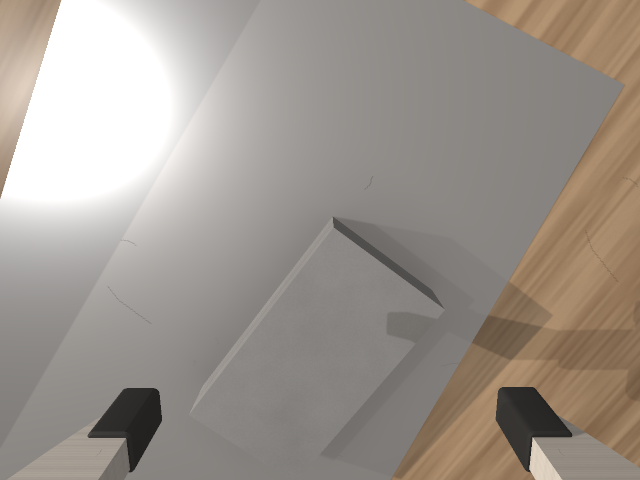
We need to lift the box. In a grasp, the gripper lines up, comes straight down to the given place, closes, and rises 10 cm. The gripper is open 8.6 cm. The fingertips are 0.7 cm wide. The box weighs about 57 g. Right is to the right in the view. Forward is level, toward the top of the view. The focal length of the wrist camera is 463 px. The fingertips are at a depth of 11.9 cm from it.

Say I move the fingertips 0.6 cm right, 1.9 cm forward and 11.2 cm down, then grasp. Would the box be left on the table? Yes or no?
Yes
